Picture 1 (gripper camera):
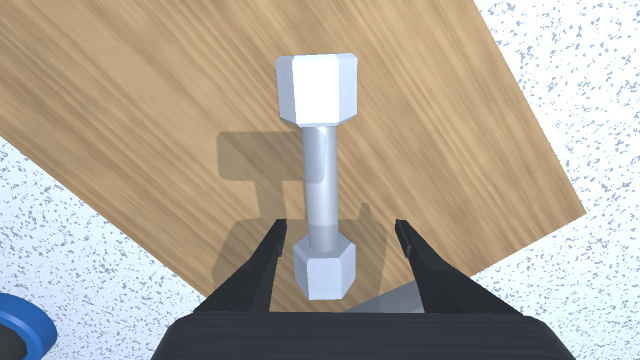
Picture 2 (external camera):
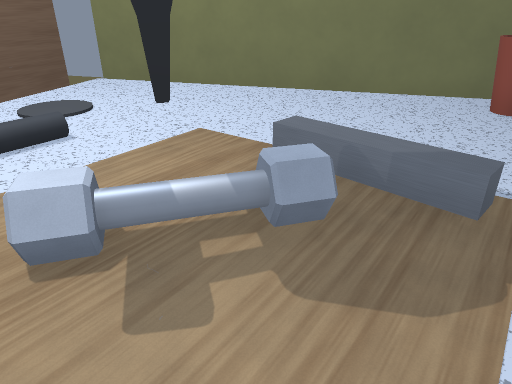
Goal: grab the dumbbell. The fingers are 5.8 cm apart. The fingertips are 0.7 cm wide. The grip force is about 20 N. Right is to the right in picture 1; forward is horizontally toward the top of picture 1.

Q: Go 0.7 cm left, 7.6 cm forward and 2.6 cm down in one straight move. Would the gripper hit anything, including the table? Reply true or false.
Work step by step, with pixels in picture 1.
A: Path of the gripper's tip: (340, 223) to (328, 69)
Height above the table: 8.5 cm to 6.0 cm
Nothing is in the way.
Answer: false
